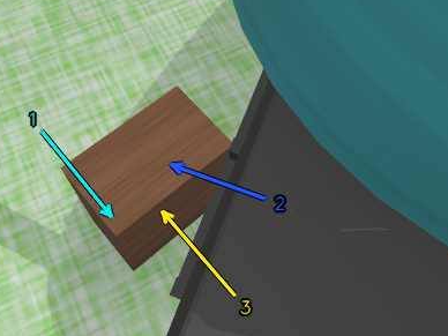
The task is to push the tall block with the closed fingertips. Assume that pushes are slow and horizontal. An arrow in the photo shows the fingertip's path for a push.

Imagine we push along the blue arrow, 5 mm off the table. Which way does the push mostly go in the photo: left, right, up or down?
left

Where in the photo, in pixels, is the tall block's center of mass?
[152, 188]

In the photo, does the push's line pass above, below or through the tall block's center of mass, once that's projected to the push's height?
Above it

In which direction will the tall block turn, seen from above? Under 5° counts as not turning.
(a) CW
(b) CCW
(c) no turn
b
